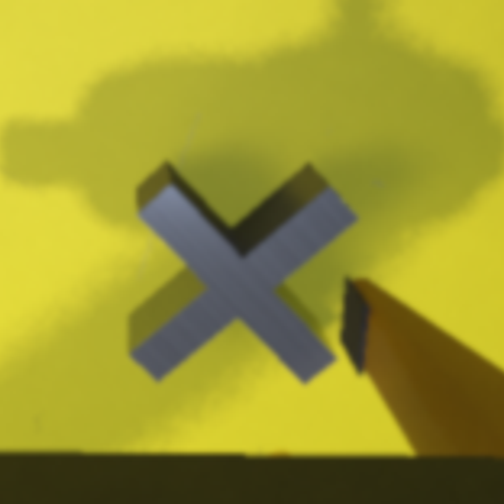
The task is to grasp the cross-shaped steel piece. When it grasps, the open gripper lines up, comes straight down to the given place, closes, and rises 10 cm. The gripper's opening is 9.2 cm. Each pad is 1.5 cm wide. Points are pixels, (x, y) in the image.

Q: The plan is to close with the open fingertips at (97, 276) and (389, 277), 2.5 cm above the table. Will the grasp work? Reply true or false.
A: true
